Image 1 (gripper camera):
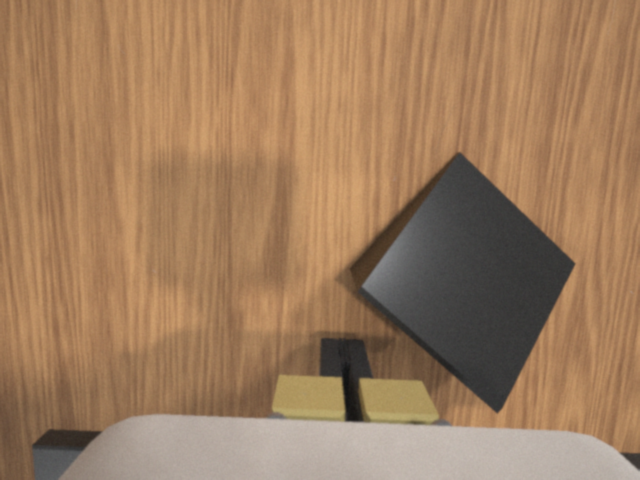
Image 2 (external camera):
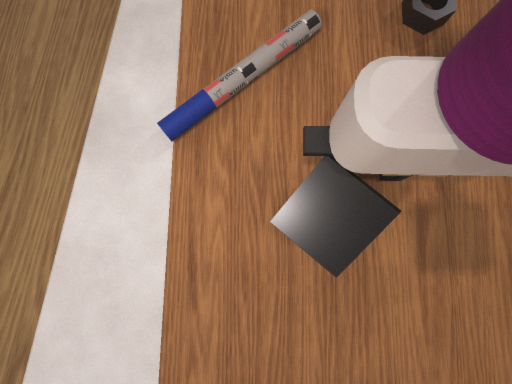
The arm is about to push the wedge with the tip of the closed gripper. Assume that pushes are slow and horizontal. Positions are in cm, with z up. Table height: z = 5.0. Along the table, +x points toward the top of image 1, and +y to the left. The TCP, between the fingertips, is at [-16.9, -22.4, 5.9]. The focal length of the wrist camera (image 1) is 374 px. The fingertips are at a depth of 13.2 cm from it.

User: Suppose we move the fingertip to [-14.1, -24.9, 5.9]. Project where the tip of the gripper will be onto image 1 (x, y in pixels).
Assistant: [415, 288]

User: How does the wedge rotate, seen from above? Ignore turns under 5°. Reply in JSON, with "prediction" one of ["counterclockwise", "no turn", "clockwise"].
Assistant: {"prediction": "clockwise"}

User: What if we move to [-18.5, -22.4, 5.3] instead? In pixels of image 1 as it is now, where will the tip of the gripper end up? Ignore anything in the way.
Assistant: [339, 397]
